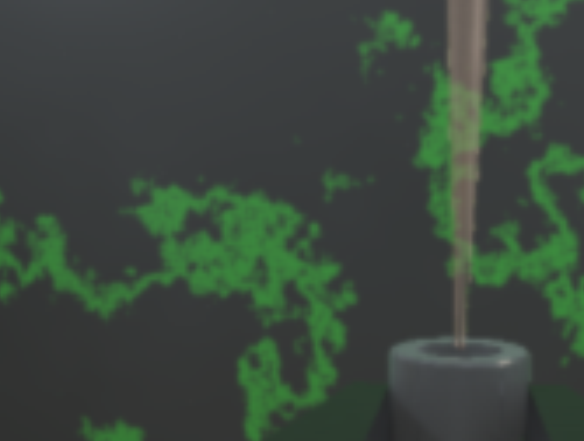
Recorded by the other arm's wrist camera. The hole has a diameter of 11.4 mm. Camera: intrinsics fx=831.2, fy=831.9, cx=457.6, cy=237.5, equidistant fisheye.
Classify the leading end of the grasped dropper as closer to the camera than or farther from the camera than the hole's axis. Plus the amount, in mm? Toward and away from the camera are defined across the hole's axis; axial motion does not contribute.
Hard to tell from this view: probably between 5.0 mm closer and 6.0 mm farther. A closer look or another angle would help.
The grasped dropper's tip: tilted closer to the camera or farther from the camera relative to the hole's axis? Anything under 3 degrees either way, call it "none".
none
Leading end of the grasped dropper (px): (460, 348)
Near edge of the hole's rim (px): (460, 357)
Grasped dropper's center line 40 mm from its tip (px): (466, 43)
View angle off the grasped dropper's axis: 80 degrees
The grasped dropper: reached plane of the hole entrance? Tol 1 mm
Yes
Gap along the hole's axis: 0.1 mm
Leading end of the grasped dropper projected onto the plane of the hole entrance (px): (460, 349)
